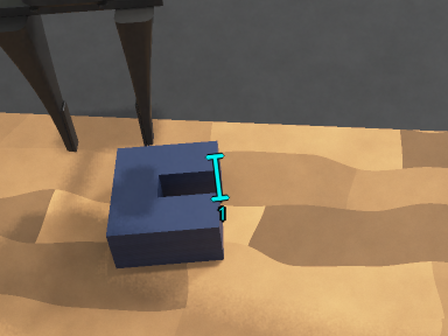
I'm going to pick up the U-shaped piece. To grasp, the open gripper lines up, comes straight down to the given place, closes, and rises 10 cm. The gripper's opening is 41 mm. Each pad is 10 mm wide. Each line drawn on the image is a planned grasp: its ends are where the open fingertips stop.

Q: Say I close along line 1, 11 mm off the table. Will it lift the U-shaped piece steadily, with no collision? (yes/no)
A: yes
